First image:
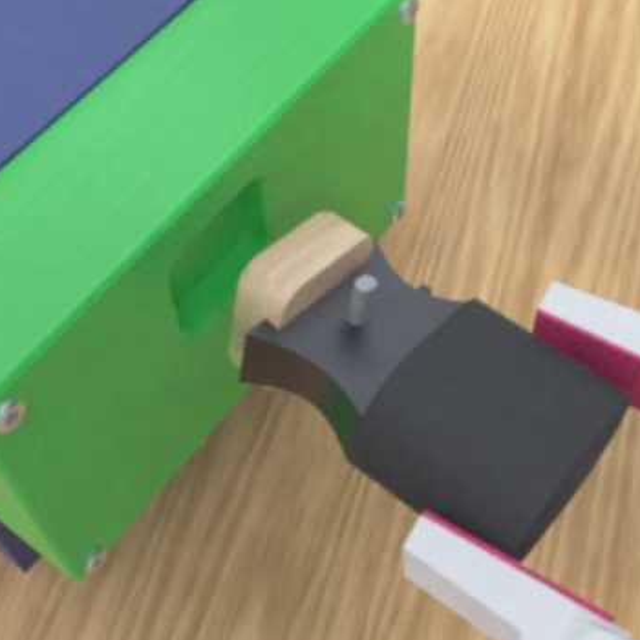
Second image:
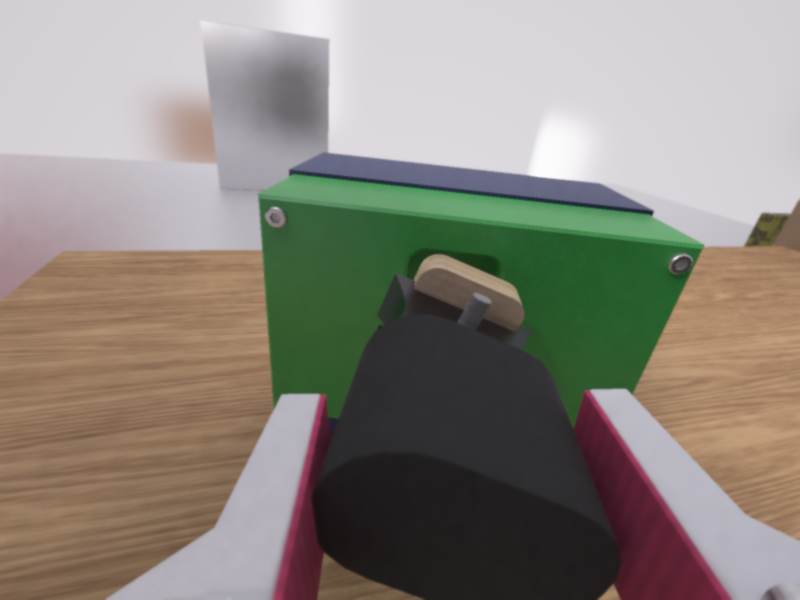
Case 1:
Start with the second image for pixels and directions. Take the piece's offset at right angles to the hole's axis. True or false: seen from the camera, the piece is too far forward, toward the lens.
True
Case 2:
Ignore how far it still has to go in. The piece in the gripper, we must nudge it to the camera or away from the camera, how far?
Away from the camera, 3.0 mm.
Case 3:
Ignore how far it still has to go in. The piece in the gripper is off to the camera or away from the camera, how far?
To the camera, 3.0 mm.
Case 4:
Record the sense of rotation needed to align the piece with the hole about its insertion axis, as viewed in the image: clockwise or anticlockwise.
anticlockwise
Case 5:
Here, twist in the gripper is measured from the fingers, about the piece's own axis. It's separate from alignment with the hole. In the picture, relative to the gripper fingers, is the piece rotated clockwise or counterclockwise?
It's rotated clockwise.
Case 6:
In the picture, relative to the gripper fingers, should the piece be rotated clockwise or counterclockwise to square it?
It should be rotated counterclockwise.
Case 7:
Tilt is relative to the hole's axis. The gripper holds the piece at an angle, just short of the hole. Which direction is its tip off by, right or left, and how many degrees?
Right, 2 degrees
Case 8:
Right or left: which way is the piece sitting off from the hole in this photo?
right
